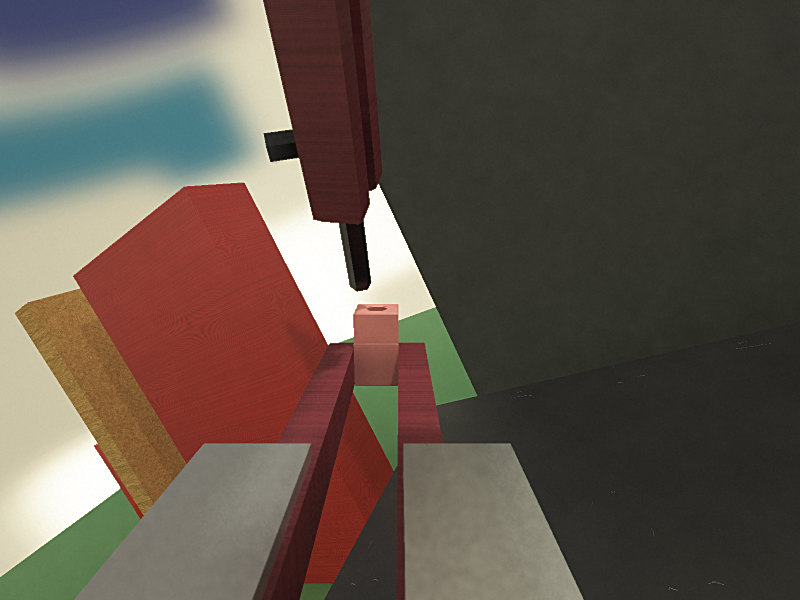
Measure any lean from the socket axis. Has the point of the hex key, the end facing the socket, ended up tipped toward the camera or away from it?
Away from it
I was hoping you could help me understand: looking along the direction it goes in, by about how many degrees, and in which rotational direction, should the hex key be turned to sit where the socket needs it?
14° clockwise
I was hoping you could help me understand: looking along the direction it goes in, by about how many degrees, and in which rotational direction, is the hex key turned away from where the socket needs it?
14° counterclockwise
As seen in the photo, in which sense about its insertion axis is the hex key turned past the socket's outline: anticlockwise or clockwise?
anticlockwise
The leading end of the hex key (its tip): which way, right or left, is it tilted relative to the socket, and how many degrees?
Right, 5°
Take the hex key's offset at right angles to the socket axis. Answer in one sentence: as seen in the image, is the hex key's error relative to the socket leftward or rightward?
Its error is leftward.
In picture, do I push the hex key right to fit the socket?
Yes
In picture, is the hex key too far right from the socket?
No
